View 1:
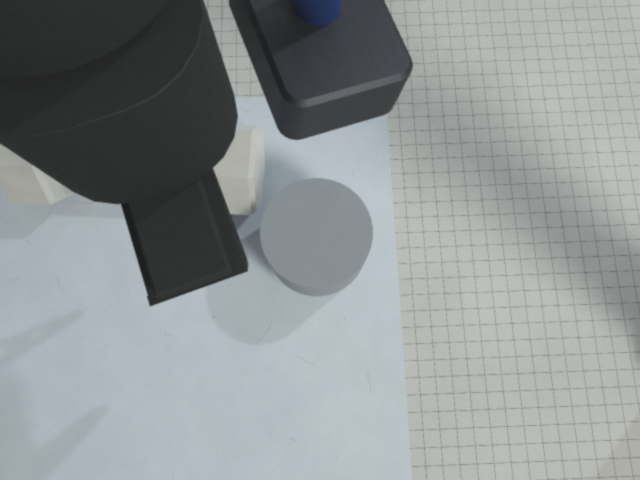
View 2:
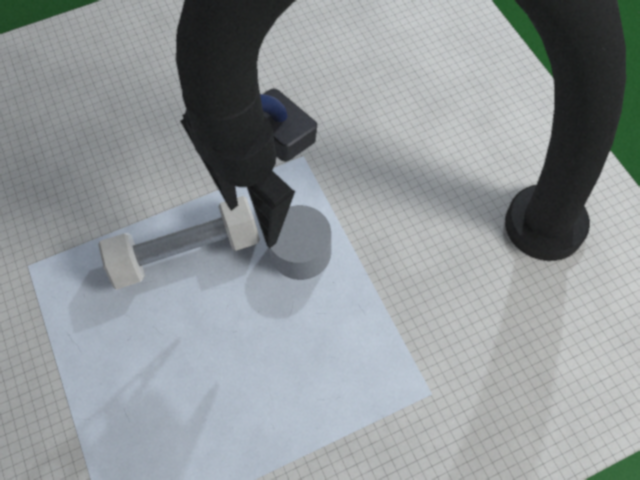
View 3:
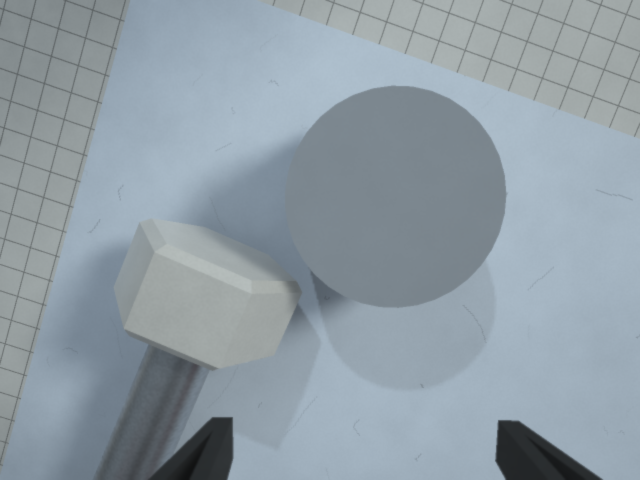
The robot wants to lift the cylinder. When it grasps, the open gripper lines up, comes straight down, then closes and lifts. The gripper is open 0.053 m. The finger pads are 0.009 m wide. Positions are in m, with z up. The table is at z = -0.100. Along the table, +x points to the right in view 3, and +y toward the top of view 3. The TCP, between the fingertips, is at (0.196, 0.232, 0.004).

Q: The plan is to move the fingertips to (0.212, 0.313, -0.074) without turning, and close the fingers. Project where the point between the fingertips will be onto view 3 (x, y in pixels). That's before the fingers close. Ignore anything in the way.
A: (393, 92)

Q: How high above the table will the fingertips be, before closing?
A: 0.026 m

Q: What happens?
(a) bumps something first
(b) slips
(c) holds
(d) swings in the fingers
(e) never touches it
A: b
